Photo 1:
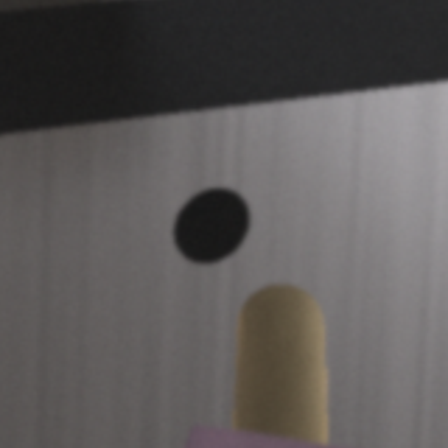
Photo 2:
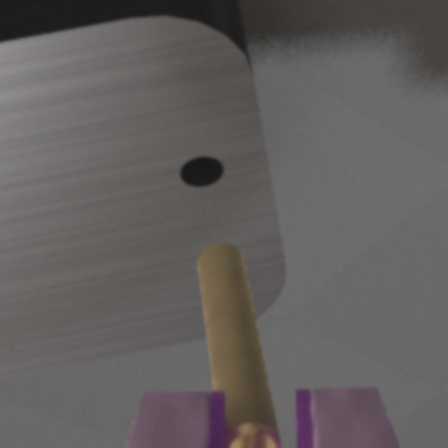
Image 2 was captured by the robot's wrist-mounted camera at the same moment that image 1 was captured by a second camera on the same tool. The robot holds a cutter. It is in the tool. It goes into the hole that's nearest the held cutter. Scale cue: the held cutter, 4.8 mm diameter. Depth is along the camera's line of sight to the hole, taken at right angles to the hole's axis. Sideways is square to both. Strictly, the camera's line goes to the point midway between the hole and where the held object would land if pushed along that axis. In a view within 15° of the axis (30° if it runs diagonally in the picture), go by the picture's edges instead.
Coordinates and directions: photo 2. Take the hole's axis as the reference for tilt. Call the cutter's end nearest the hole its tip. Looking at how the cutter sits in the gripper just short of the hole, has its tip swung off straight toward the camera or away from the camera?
Its tip has swung 22° away from the camera.

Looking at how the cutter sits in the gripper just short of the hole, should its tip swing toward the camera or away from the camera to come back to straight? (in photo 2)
Its tip should swing 22° toward the camera.

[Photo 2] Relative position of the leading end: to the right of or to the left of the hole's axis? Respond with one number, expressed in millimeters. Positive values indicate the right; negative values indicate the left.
0.7

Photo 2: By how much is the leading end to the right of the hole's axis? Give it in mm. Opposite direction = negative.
0.7

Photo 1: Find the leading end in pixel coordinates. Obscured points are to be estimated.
(280, 320)

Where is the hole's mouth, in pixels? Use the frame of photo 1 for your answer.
(212, 225)

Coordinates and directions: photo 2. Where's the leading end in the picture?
(220, 260)

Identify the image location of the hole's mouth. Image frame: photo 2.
(202, 171)

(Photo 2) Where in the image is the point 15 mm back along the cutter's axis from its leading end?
(235, 349)

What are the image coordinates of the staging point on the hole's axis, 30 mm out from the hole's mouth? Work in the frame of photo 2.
(235, 424)

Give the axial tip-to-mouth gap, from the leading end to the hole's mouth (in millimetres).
12.5

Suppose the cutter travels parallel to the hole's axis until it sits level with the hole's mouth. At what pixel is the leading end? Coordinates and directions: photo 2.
(207, 168)

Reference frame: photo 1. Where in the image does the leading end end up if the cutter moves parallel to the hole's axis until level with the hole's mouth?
(206, 215)

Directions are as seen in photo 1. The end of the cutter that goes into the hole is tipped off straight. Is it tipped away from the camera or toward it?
away

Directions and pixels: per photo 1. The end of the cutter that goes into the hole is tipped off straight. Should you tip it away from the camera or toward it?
toward
